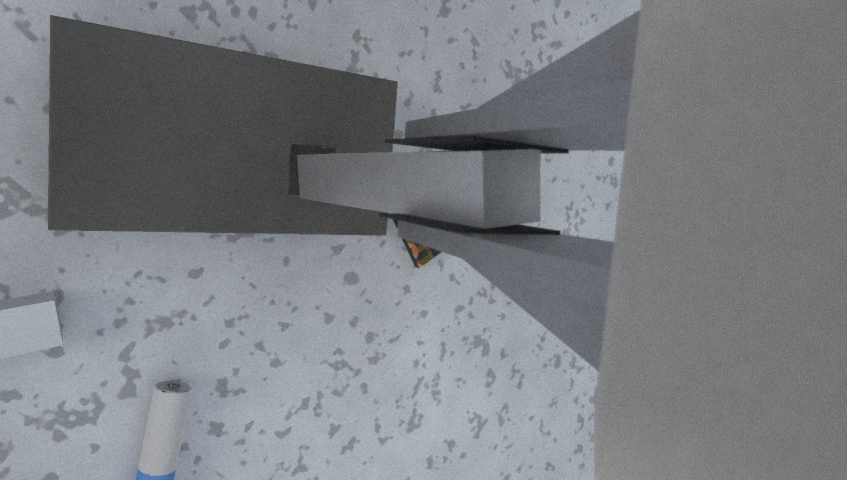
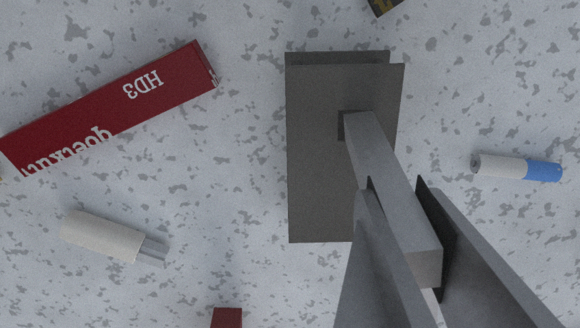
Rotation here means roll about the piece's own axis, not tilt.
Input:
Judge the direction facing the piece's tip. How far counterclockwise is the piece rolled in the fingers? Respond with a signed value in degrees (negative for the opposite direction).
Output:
-7.1

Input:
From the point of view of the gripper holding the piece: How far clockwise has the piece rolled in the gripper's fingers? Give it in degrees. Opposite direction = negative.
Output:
-7.1

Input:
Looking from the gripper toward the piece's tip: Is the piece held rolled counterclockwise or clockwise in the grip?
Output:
counterclockwise

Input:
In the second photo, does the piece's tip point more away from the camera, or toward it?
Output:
away
